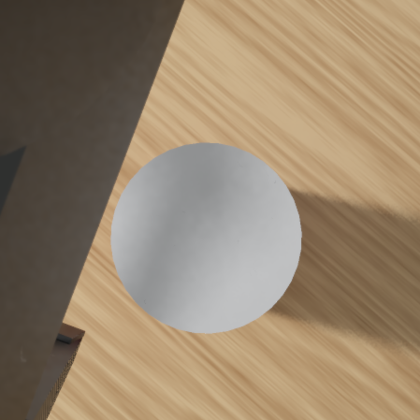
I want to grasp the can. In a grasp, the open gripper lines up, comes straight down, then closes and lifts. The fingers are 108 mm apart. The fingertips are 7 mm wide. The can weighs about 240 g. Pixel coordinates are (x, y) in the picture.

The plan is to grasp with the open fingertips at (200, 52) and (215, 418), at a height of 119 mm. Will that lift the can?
Yes.
